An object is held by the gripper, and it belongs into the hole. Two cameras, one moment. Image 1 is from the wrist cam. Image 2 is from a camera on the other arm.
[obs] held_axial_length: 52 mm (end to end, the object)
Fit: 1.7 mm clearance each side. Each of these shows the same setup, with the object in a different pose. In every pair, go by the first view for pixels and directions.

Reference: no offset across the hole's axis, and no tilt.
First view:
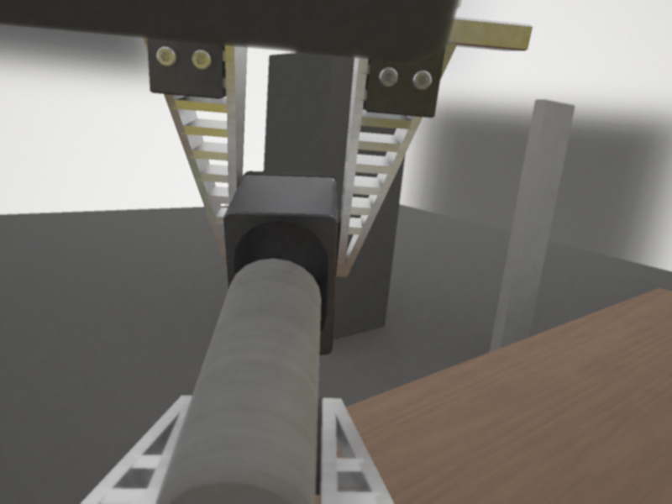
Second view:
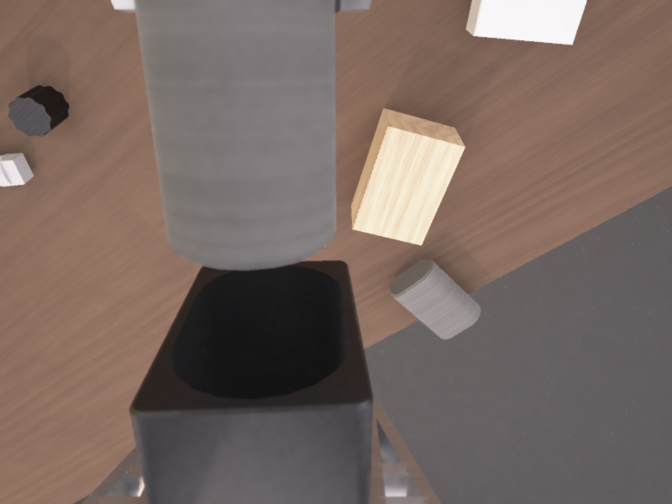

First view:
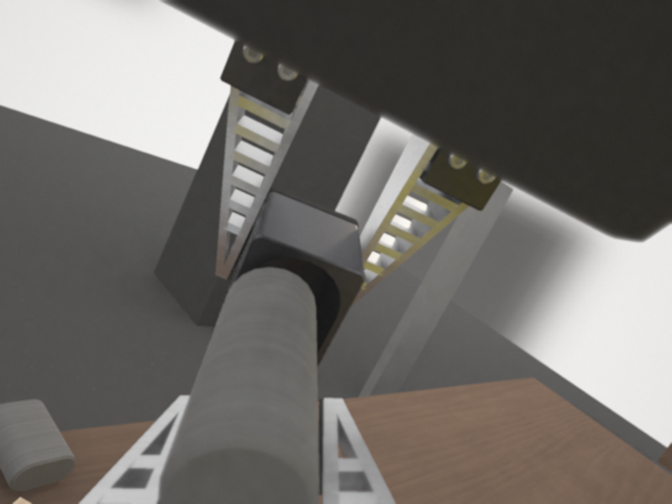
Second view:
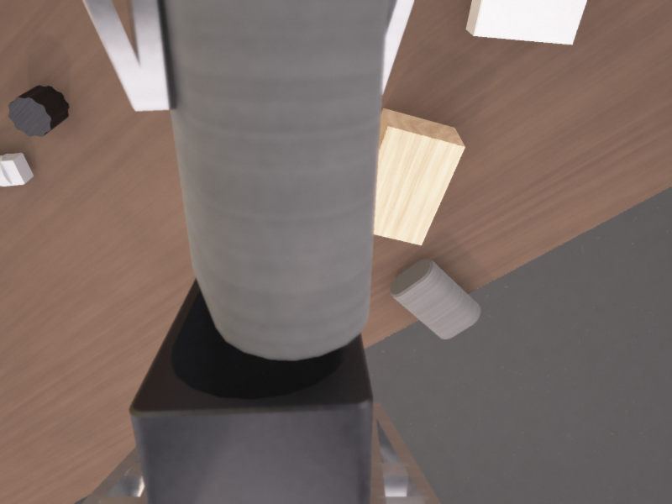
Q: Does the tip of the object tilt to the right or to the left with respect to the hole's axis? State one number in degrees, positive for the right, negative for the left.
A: -1
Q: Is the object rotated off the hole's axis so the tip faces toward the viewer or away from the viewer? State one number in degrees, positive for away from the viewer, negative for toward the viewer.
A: +7
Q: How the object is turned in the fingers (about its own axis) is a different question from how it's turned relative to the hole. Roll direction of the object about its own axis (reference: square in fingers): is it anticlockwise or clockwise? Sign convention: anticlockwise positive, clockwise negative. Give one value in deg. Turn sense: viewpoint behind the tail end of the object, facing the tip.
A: 0
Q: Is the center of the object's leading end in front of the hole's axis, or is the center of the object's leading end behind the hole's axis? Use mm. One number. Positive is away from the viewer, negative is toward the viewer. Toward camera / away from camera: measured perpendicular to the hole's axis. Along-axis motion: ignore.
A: -0.5
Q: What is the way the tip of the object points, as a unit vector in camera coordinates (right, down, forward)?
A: [-0.05, -0.35, 0.93]
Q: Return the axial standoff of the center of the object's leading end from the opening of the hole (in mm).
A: 4.6 mm
